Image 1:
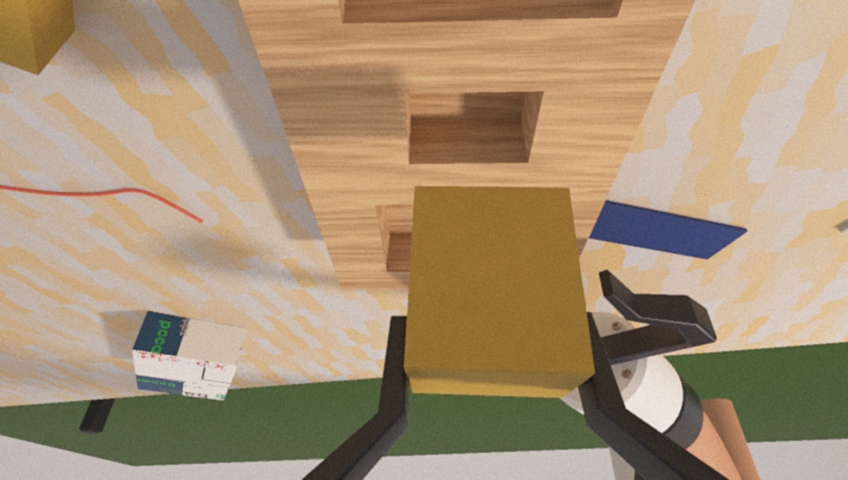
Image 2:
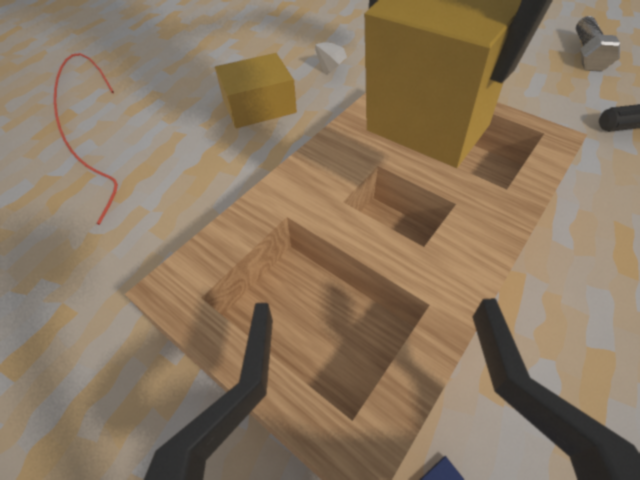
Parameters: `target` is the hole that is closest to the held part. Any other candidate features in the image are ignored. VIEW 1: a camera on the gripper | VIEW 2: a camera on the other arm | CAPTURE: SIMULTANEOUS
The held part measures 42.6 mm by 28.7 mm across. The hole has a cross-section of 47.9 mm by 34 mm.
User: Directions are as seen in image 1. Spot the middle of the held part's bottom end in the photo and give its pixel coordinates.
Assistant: (486, 212)
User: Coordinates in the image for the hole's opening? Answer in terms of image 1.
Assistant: (470, 130)
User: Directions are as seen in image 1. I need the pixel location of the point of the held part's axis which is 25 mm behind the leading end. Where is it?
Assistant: (489, 288)
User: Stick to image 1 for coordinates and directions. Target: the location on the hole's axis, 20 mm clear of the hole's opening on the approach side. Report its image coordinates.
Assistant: (473, 169)
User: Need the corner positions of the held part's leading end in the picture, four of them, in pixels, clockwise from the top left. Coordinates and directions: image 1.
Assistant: (417, 185), (566, 187), (546, 235), (420, 233)
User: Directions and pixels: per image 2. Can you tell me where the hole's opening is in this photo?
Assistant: (399, 203)
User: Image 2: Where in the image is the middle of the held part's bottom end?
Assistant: (426, 128)
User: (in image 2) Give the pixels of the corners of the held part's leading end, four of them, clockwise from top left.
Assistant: (401, 95), (487, 126), (455, 168), (368, 131)
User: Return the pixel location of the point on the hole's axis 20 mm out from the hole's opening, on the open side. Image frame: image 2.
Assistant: (405, 175)
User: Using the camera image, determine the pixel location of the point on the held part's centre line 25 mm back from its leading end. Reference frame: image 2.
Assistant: (434, 77)
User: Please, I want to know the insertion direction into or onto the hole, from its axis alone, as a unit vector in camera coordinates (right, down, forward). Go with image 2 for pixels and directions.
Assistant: [0.02, 0.59, 0.81]
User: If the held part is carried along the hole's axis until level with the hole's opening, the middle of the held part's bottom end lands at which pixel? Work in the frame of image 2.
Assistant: (409, 198)
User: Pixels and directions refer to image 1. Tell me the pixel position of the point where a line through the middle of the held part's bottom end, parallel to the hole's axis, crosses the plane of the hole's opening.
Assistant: (478, 117)
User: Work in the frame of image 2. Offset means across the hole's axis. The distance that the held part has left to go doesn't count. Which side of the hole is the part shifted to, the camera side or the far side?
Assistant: The far side, 5 mm.
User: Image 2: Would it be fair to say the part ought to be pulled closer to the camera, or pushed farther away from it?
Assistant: pulled
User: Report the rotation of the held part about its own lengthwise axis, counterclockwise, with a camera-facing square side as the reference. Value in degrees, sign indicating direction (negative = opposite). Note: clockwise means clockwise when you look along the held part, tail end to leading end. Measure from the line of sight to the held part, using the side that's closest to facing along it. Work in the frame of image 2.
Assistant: -23
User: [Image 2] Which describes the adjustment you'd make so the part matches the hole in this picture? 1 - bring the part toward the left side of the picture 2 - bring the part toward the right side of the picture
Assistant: 1
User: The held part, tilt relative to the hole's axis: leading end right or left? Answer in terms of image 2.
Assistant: Right
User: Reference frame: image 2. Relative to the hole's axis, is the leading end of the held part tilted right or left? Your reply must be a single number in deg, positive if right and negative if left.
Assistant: 4
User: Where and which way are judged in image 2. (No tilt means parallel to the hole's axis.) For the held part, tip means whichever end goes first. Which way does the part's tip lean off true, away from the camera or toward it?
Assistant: Away
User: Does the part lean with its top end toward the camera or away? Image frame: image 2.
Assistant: toward
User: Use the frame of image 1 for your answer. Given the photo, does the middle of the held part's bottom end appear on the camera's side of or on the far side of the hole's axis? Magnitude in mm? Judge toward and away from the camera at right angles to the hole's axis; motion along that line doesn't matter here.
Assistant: 6 mm to the camera's side
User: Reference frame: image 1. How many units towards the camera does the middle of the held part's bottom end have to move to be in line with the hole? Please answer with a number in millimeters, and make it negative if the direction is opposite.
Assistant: -6
